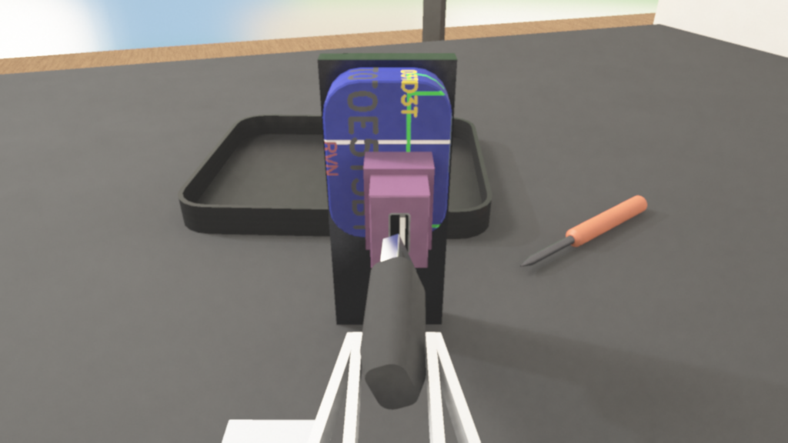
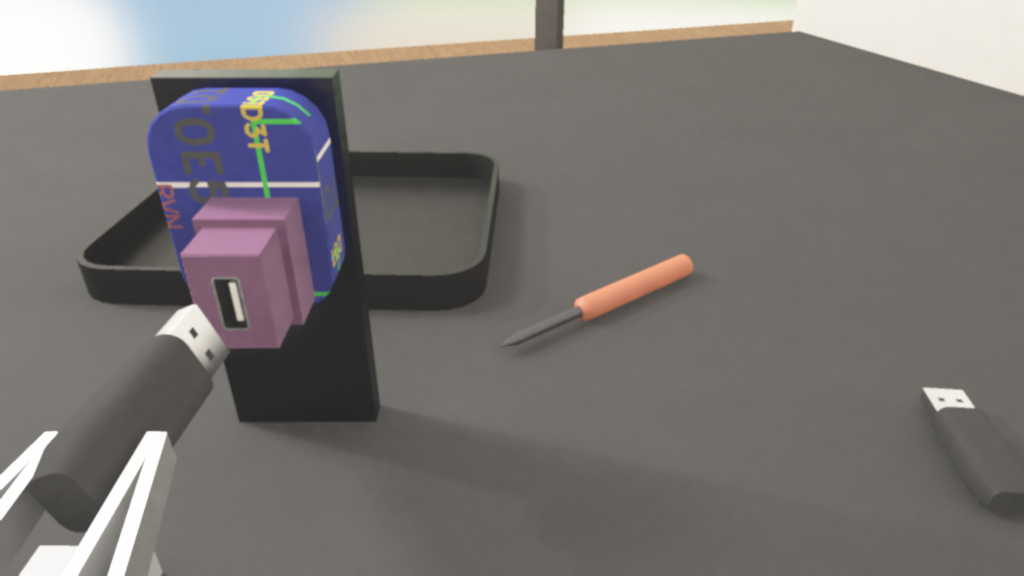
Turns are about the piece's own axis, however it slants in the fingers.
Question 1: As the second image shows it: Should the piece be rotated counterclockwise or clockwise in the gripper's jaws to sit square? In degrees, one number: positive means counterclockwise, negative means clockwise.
-23

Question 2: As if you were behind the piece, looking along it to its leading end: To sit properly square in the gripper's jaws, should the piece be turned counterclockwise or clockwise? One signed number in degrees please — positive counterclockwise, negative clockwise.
-23
